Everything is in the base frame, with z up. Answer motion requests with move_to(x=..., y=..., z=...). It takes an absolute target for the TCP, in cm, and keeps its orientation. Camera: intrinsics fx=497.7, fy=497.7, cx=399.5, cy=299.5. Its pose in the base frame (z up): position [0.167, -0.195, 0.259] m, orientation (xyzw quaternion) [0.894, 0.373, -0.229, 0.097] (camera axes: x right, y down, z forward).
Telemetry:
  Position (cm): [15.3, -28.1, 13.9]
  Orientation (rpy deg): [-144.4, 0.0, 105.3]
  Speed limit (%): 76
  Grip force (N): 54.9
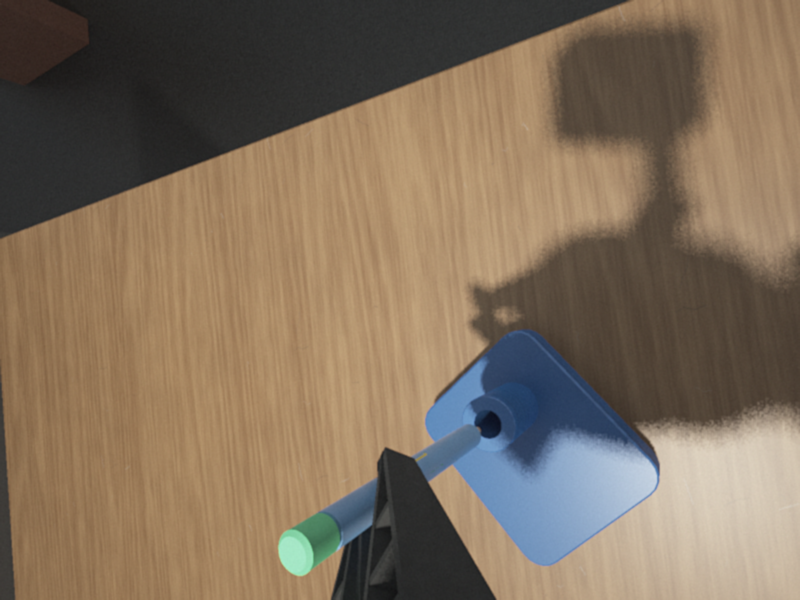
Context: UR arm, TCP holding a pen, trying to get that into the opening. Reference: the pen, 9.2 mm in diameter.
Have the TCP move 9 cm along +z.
move_to(x=15.3, y=-28.1, z=22.9)
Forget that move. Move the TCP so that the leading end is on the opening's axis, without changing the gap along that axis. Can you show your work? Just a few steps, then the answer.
Now at [15.3, -28.1, 13.9]
Move by [0.0, -0.1, 0.0]
x: 15.3 + 0.0 = 15.3
y: -28.1 - 0.1 = -28.2
z: 13.9 + 0.0 = 13.9
Answer: move_to(x=15.3, y=-28.2, z=13.9)
